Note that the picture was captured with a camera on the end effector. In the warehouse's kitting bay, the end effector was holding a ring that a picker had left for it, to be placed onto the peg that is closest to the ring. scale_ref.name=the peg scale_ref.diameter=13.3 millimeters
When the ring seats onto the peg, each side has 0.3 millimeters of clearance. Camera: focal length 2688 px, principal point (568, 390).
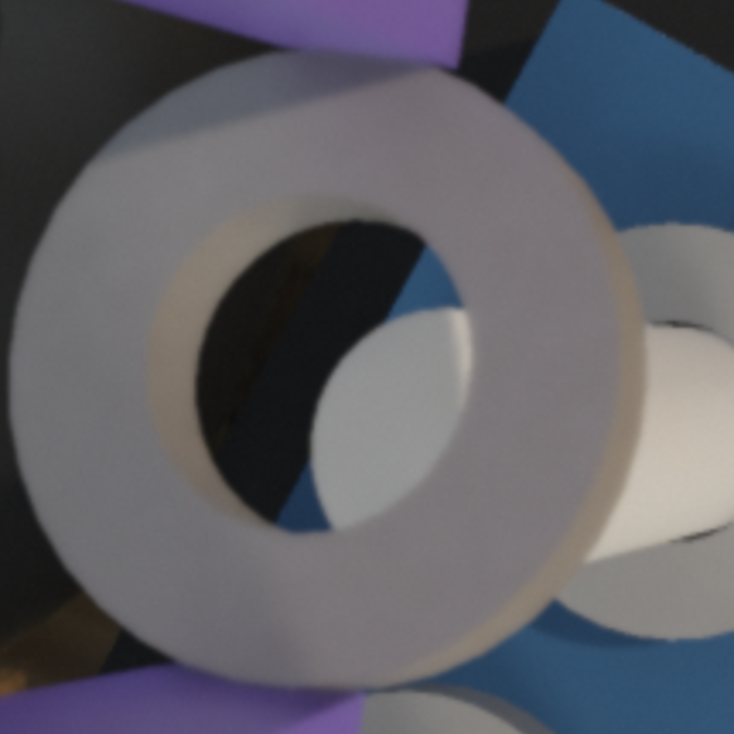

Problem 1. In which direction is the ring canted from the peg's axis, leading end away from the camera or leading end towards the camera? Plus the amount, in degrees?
2° away
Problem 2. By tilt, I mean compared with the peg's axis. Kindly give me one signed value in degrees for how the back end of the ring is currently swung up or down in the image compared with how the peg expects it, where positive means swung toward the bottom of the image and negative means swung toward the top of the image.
-8°
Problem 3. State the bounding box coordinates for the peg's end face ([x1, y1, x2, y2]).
[313, 310, 581, 592]
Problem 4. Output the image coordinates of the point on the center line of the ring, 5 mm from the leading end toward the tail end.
(308, 363)
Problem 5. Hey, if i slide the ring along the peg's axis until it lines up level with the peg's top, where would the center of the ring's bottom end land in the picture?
(433, 379)
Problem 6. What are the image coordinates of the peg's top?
(445, 451)
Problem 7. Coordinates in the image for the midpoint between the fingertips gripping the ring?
(324, 368)
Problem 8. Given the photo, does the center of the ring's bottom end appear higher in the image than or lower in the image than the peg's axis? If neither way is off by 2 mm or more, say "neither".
Higher
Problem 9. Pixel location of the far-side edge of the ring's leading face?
(63, 393)
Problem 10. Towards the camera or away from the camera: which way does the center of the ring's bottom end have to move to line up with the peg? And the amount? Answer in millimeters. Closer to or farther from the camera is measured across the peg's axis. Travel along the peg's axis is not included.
0.4 mm towards
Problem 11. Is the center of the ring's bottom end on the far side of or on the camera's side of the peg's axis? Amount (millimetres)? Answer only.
0.4 mm to the far side
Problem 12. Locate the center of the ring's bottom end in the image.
(348, 380)
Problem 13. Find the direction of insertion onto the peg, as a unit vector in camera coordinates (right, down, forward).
[0.27, -0.01, 0.96]
